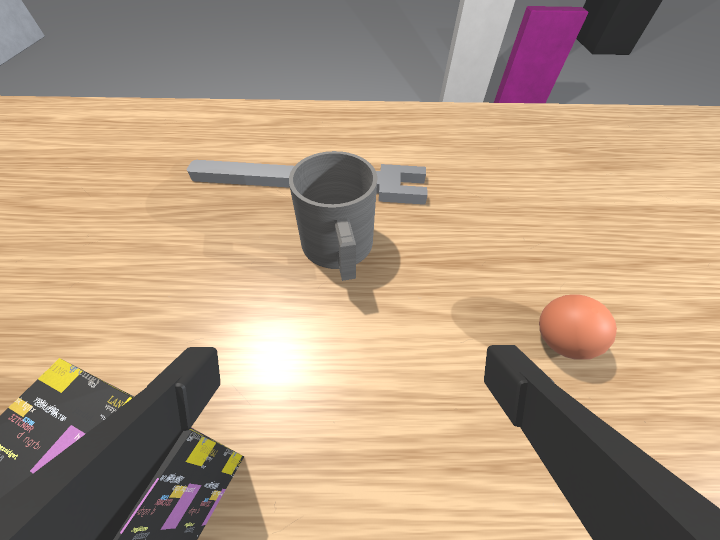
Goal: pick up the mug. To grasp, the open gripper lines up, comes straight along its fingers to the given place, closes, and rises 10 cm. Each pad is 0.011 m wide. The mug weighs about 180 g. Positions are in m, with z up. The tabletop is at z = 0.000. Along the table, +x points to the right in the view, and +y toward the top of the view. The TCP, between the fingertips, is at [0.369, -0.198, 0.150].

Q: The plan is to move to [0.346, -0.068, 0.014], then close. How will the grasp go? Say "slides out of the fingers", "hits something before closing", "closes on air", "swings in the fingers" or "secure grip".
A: secure grip

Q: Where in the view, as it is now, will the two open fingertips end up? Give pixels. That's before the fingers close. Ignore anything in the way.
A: [283, 276] and [376, 276]

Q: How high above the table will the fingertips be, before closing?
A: 0.014 m

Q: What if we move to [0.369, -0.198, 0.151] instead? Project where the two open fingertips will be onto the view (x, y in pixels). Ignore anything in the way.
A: [217, 364] and [486, 362]

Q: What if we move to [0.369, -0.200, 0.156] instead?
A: [210, 367] and [494, 364]
